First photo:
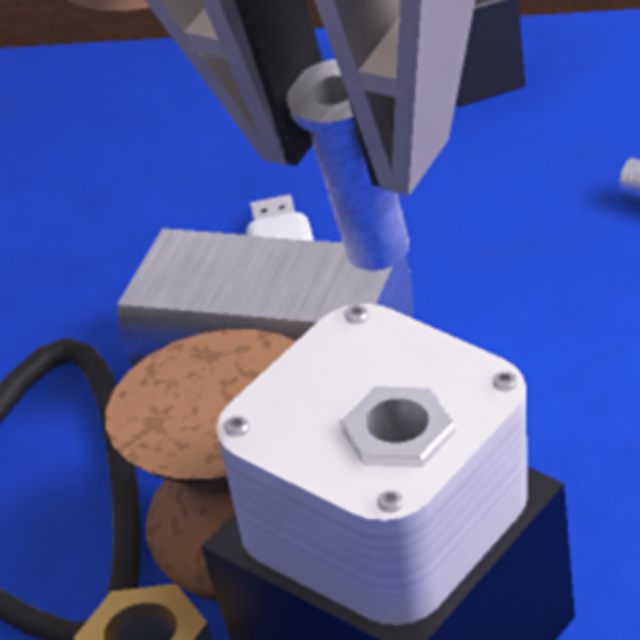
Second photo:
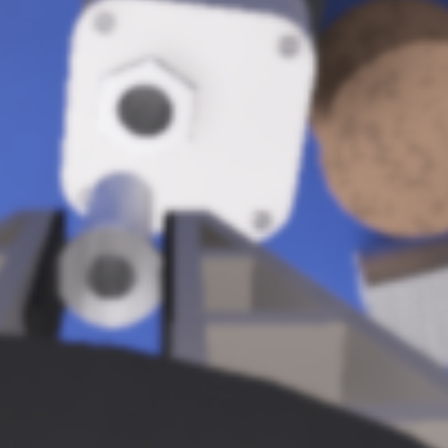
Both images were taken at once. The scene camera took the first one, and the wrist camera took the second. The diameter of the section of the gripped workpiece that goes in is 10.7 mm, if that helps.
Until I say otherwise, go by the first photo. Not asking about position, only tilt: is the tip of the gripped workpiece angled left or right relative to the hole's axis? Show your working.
Tip at (377, 247)
30 mm back along its center line: (335, 96)
If it were straight, that would be at (360, 84)
The difference has a component of 26.1 px left
At about 6.61 px/mm, that's 26.1 / 6.61 = 3.9 mm
Its back end leans asin(3.9 / 30) = 7° that way, so its tip points right
Answer: Right

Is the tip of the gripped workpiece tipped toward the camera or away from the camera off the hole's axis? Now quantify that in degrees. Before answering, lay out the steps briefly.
If it were straight, the gripped workpiece would be seen about 52° from end-on
It's seen about 49° from end-on
Its back end leans 52 - 49 = 3° toward the camera, so its tip points away from the camera
Answer: Away, 3 degrees
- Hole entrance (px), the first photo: (397, 420)
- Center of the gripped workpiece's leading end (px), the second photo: (122, 201)
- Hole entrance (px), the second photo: (145, 111)
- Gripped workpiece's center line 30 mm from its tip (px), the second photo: (111, 274)
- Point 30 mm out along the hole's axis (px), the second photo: (126, 177)
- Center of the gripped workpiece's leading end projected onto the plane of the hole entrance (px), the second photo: (146, 111)
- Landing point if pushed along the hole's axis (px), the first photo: (395, 419)

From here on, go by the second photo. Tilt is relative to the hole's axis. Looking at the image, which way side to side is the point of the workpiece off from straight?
Left
